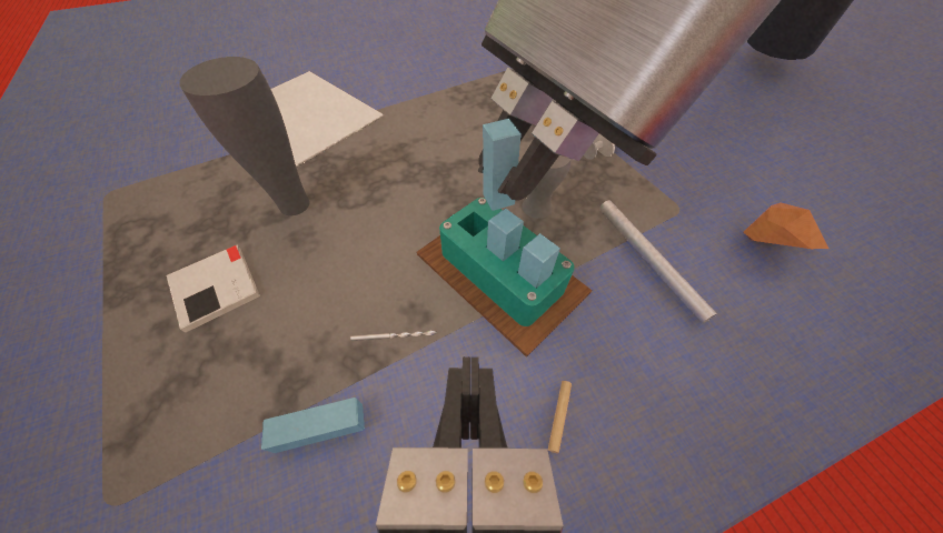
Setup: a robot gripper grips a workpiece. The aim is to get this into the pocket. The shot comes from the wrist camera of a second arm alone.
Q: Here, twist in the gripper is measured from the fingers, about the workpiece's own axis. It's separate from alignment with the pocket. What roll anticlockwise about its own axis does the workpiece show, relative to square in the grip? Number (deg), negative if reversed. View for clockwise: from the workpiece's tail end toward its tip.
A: -13

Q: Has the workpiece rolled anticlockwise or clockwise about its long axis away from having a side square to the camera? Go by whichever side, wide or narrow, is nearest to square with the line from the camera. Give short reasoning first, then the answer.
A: Across its tip, its midline runs from x=488, y=203 to x=508, y=197
Square to the camera, that would run from x=488, y=200 to x=509, y=200
So it's rolled about 24° anticlockwise
Answer: anticlockwise

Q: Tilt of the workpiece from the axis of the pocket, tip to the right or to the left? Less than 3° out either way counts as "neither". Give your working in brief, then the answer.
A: Tip at x=498, y=200
30 mm back along its center line: x=500, y=157
If it were straight, that would be at x=502, y=159
The difference has a component of 2.3 px to the left
At about 1.94 px/mm, that's 2.3 / 1.94 = 1.2 mm
Its tail end leans asin(1.2 / 30) = 2° that way, so its tip points to the right
Answer: neither

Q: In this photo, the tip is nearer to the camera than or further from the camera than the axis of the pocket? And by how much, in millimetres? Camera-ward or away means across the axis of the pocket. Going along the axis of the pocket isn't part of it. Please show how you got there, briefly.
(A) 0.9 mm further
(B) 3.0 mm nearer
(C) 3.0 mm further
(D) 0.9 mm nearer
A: Tip at x=498, y=200, pocket at x=473, y=223
Gap along the axis ≈ 25.2 mm
Pushed straight in, it lands at x=496, y=228
Its miss has a component of 3.5 px nearer to the camera
Scale that way ≈ 1.18 px/mm
Offset = 3.5 / 1.18 = 3.0 mm
Answer: B

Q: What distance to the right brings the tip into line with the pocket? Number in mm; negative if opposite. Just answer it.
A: -14.8

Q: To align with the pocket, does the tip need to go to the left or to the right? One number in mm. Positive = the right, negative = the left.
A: -14.8

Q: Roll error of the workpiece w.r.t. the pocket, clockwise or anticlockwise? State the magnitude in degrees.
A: 24° clockwise

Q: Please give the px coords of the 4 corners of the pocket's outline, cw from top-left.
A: x=456, y=223, x=474, y=211, x=490, y=224, x=473, y=236

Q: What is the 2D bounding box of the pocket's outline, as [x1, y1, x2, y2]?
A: [456, 211, 490, 236]

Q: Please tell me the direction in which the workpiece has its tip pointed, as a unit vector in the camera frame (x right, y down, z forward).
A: [0.03, 0.59, 0.81]
